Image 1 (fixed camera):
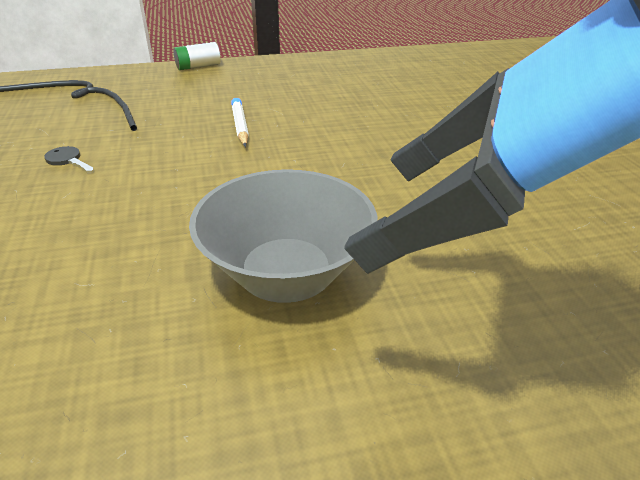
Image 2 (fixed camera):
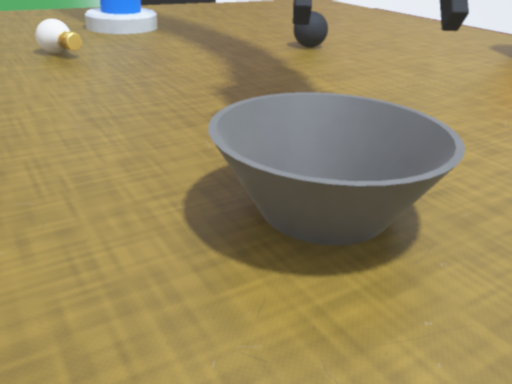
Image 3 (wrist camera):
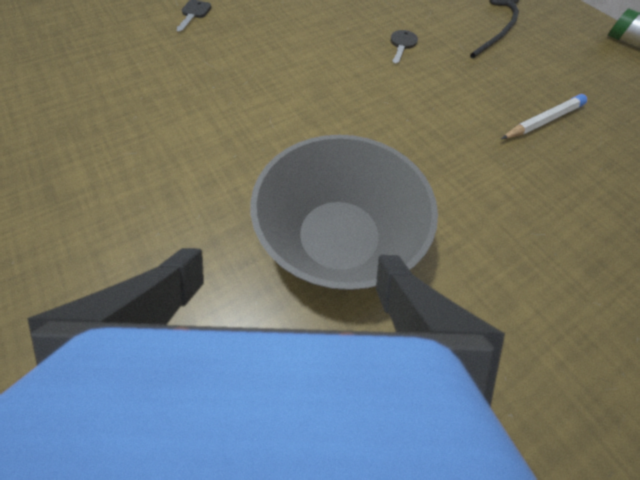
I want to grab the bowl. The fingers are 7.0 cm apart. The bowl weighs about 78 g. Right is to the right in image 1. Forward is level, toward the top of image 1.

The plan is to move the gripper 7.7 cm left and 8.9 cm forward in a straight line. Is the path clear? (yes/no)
yes
